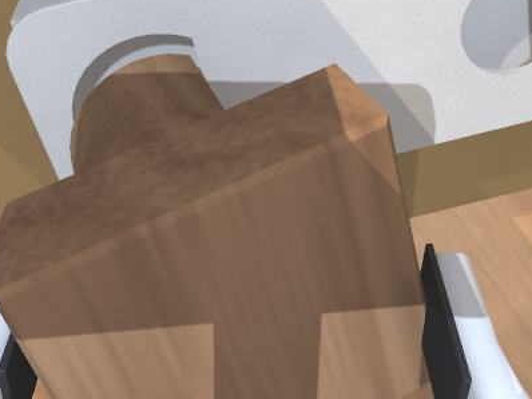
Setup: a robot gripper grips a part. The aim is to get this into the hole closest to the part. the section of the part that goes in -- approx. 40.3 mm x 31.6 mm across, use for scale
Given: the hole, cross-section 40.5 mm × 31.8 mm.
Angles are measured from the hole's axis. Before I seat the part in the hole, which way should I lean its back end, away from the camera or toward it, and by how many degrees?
Away from the camera, by 6 degrees.
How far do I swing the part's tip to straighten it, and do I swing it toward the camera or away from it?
6°, toward the camera
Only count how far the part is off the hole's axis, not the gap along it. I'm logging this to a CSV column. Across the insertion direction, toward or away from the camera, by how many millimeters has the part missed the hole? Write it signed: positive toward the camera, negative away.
-1
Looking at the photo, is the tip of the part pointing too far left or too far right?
It's pointing too far left.
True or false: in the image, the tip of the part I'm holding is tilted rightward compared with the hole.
False
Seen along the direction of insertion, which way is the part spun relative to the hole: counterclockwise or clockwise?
It's spun counterclockwise.
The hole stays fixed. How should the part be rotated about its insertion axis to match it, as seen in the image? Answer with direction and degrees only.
clockwise 2 degrees
